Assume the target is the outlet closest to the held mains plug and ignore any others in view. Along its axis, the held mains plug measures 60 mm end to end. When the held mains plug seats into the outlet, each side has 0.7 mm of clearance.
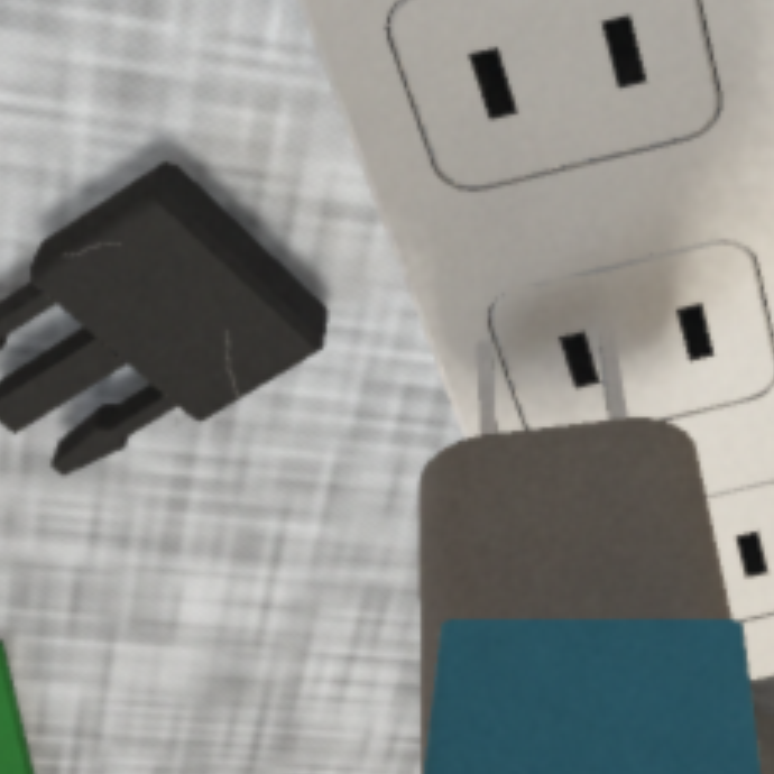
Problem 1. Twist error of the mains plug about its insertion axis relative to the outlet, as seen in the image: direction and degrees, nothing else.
clockwise 10°

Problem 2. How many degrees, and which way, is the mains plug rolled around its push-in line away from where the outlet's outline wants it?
10° clockwise.

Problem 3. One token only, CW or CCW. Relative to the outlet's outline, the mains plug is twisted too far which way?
CW

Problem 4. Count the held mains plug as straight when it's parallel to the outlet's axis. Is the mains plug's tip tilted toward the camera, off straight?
Yes.

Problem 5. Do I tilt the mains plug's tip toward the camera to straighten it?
No.

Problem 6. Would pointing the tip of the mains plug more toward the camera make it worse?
Yes

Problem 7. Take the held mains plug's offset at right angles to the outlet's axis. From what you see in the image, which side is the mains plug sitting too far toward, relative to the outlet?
The left

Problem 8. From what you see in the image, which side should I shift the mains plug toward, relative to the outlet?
The right

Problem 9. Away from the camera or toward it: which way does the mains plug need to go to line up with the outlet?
away
